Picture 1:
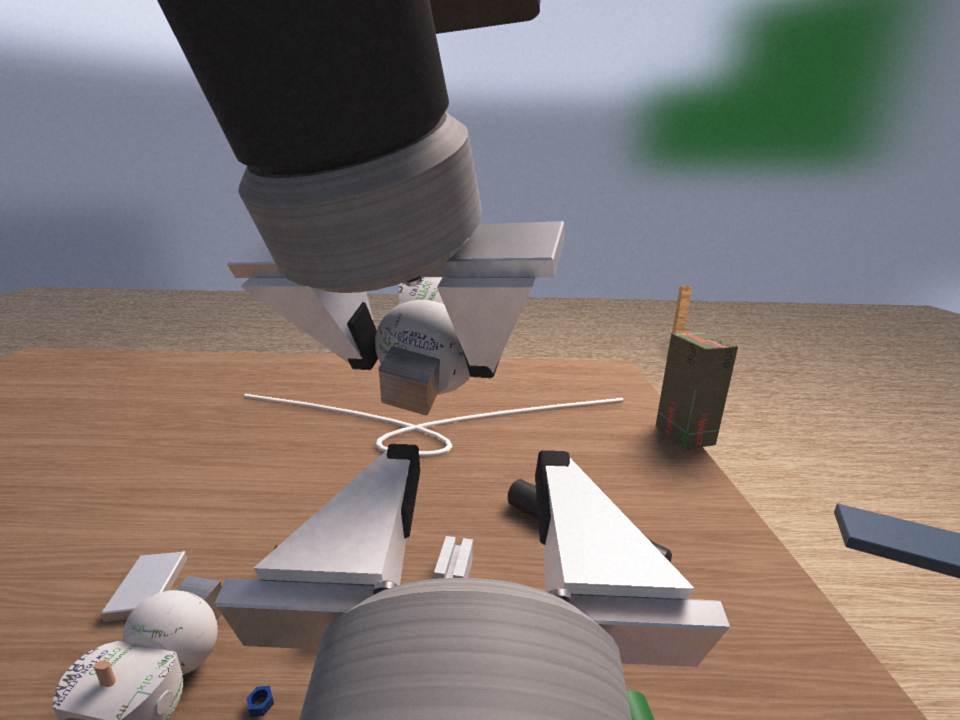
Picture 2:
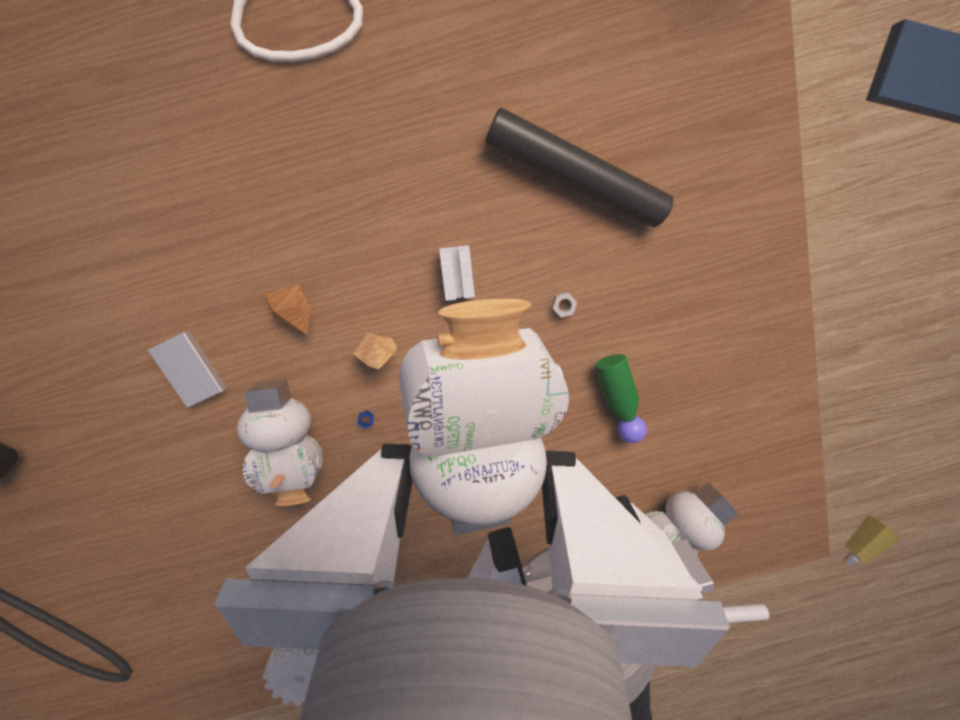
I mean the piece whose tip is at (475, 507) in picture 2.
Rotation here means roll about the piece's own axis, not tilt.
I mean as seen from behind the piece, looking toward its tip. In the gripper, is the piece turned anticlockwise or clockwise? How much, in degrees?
anticlockwise, 16 degrees
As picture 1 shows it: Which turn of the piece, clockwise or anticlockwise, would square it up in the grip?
anticlockwise
